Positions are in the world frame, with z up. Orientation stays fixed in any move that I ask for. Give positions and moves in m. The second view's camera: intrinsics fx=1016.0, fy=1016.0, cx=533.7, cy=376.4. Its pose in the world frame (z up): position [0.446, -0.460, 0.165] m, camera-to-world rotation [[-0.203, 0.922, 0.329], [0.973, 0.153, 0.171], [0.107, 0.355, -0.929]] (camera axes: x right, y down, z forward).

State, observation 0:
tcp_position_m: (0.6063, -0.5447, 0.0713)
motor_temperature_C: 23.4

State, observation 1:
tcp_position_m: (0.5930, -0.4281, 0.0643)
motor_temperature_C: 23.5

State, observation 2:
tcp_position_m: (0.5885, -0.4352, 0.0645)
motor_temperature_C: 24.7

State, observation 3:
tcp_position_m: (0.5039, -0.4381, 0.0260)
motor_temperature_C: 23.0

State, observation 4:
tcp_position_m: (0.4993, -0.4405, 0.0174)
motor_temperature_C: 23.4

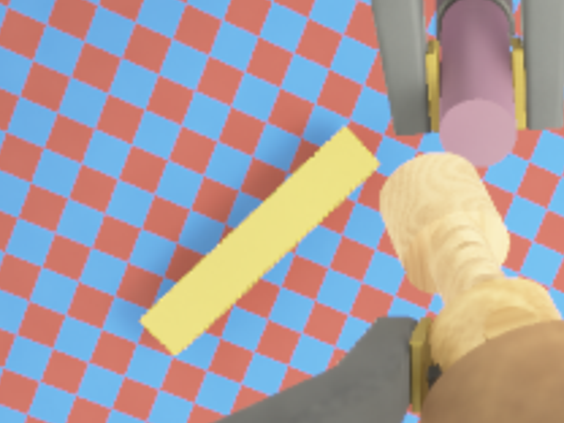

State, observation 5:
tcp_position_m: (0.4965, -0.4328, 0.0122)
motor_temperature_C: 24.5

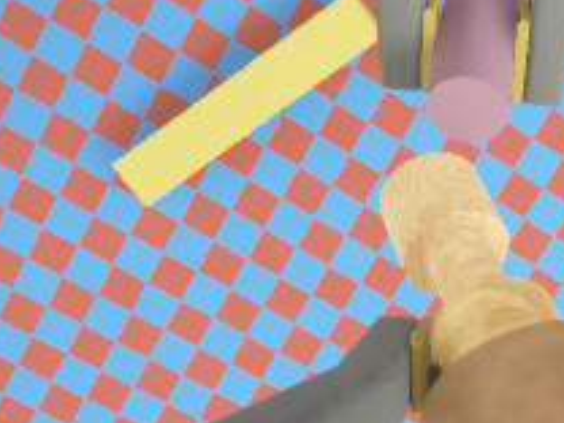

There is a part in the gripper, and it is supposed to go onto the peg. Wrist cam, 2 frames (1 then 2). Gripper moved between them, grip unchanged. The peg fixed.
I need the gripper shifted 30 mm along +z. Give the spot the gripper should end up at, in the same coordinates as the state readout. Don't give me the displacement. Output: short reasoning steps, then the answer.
Now at (0.4965, -0.4328, 0.0122)
Move by (0.0000, 0.0000, 0.0300)
x: 0.4965 + 0.0000 = 0.4965
y: -0.4328 + 0.0000 = -0.4328
z: 0.0122 + 0.0300 = 0.0422
Answer: (0.4965, -0.4328, 0.0422)

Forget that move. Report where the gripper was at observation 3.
(0.5039, -0.4381, 0.0260)
